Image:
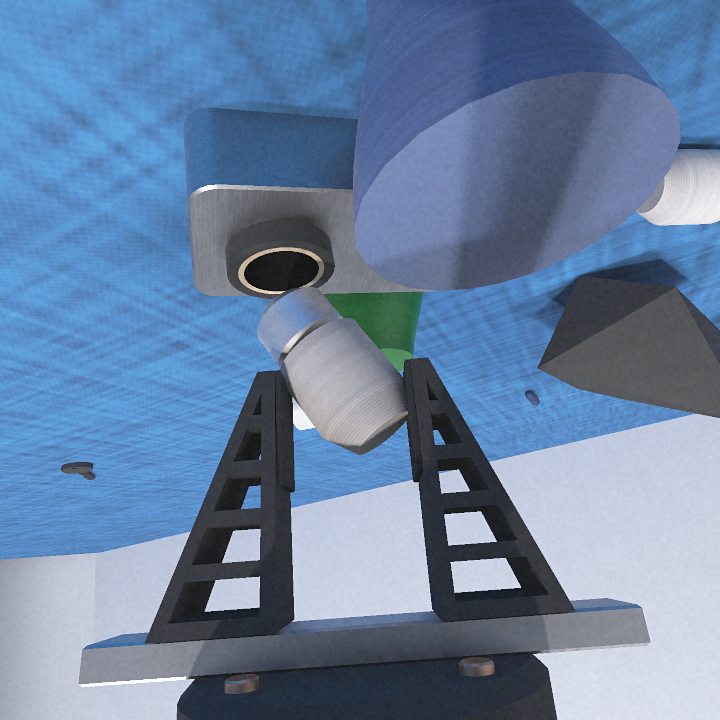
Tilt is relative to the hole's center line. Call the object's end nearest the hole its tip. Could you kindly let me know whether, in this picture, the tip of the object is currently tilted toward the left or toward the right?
The tip is tilted toward the left.
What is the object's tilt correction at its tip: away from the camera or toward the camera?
The tip needs 6° toward the camera.
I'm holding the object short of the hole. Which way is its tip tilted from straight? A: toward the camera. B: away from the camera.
B
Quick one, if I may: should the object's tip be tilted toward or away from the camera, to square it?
Toward
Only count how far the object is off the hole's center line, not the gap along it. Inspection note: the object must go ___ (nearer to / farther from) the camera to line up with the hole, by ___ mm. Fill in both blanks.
Farther from, 1.9 mm
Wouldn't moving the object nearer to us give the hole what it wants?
No
